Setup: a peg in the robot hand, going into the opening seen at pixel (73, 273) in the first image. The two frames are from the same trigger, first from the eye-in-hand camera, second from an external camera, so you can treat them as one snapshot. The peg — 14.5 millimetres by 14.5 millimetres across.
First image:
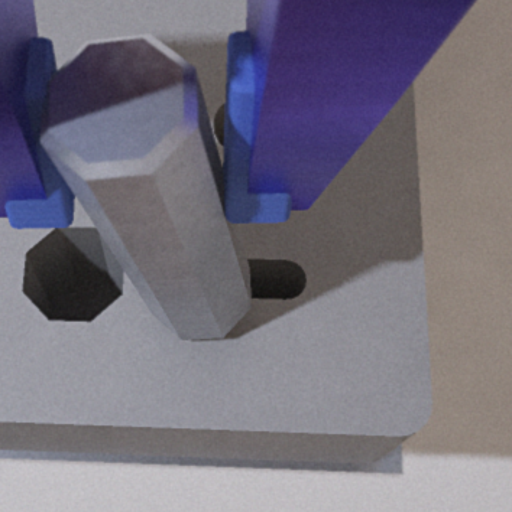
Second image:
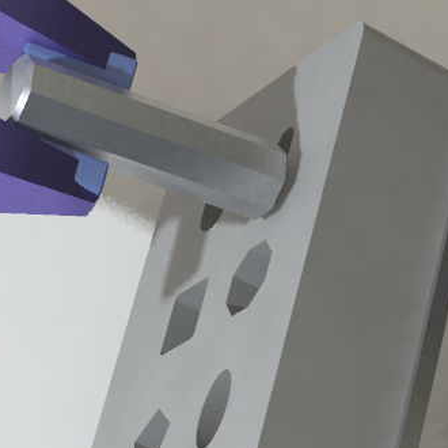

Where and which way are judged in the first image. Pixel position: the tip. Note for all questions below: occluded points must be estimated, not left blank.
(201, 293)

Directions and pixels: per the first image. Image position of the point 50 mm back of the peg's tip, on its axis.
(131, 134)

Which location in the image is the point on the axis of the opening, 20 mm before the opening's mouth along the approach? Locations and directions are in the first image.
(55, 222)

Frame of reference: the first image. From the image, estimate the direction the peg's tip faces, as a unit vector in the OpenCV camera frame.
[0.18, 0.34, 0.92]

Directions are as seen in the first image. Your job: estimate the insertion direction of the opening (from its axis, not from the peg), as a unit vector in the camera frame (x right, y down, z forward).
[0.03, 0.34, 0.94]

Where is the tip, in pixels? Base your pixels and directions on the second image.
(270, 183)

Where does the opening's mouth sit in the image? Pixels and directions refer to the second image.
(248, 277)

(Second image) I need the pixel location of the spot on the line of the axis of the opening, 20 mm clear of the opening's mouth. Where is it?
(160, 234)

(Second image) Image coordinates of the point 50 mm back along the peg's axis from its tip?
(42, 102)

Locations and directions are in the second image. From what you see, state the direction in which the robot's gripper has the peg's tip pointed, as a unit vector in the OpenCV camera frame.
[0.84, 0.28, 0.46]

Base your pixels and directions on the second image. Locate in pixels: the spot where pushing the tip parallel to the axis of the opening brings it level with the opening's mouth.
(279, 188)

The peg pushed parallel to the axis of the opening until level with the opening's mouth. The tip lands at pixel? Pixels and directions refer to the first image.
(201, 297)

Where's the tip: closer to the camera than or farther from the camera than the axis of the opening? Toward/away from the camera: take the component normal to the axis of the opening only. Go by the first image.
closer

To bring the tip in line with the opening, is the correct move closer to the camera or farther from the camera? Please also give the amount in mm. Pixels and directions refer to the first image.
farther, 7 mm

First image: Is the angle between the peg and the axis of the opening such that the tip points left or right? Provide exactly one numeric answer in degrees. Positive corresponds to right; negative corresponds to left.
8

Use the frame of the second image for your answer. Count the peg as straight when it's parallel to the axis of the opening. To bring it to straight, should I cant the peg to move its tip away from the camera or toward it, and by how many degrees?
Tip toward the camera, 5°

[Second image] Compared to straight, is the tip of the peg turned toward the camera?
No
